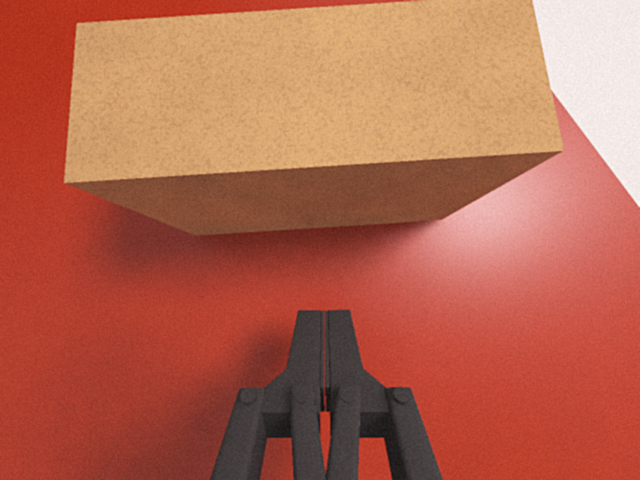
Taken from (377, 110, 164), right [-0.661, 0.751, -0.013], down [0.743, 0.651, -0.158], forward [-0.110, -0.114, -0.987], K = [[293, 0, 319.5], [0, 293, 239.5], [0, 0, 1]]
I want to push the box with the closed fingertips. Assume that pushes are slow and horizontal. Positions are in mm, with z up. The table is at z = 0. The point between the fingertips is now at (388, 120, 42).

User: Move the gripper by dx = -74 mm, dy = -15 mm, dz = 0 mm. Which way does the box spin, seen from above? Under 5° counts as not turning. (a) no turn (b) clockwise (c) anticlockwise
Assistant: c

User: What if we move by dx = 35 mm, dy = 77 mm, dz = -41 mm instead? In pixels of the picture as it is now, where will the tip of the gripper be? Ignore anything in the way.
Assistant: (393, 471)
